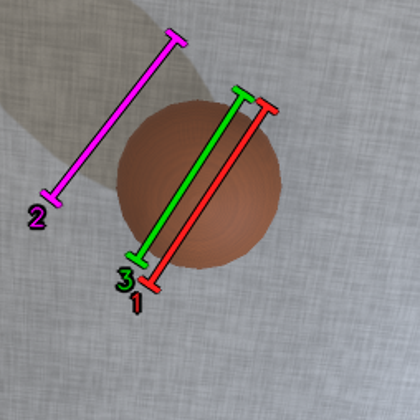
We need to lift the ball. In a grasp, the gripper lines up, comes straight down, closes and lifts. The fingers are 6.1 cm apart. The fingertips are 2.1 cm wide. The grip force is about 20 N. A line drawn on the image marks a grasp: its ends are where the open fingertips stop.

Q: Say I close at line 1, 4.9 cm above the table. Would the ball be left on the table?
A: Yes
